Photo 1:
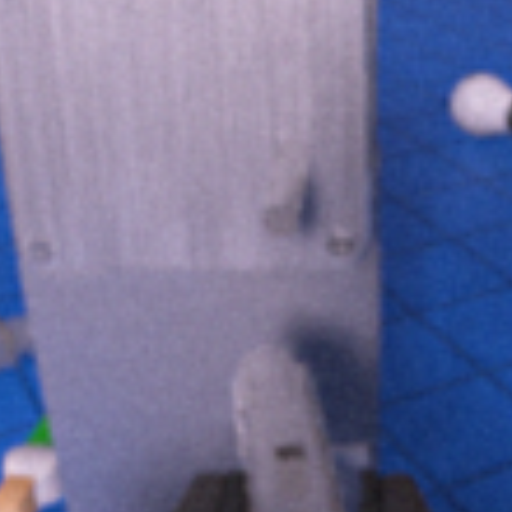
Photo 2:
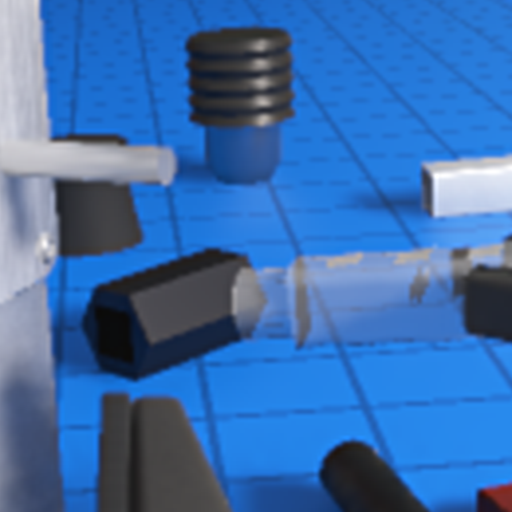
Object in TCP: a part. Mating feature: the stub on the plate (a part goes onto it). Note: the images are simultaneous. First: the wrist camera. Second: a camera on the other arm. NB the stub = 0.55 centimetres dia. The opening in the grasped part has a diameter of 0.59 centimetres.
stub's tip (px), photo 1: (280, 221)
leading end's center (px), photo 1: (269, 375)
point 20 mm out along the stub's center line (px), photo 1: (268, 285)
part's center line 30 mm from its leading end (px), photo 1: (291, 486)
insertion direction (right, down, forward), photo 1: [0.00, -0.55, 0.83]
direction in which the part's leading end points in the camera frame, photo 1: [-0.18, -0.46, 0.87]
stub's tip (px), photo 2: (166, 166)
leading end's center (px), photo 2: (242, 305)
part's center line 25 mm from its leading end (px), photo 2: (416, 296)
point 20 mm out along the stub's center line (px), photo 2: (295, 174)
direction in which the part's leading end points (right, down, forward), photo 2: [-0.94, 0.06, 0.33]
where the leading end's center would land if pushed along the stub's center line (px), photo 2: (169, 297)
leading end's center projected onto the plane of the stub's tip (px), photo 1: (275, 334)
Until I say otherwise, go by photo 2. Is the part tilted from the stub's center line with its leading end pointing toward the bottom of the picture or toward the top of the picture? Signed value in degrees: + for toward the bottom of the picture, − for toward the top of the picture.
8
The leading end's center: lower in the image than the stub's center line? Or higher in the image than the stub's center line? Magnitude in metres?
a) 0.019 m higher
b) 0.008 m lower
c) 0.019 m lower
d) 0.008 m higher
c
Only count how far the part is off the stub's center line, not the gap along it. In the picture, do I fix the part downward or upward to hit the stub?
Fix it upward in the picture.
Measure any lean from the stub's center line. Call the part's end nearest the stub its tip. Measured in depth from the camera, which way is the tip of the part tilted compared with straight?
Toward the camera
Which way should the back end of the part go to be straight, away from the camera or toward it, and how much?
Toward the camera, 8 degrees.
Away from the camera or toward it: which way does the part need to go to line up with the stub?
toward
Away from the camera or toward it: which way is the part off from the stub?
away
